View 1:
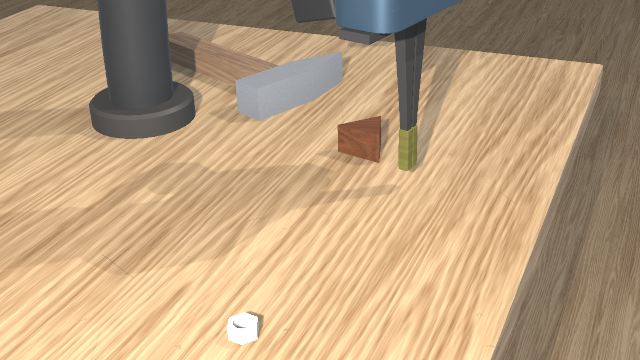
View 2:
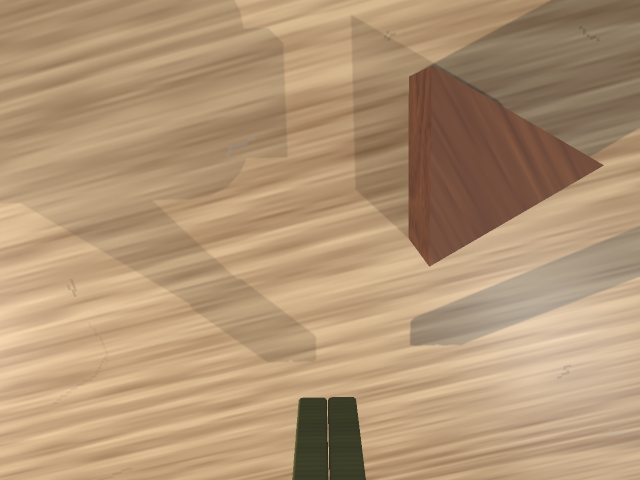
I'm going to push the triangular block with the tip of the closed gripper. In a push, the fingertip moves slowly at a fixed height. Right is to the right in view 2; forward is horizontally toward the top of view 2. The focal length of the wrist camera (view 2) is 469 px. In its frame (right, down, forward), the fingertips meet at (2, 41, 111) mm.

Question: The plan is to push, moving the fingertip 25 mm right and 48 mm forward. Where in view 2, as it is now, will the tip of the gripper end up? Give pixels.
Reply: (447, 212)

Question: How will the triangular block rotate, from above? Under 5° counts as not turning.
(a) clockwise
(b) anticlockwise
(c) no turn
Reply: c

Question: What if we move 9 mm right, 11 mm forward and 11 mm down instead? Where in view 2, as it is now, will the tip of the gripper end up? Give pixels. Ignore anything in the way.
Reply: (362, 348)

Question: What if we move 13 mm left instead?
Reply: (273, 410)

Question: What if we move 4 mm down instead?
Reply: (327, 400)

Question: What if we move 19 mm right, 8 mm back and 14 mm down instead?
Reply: (399, 405)

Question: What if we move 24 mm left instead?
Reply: (226, 410)
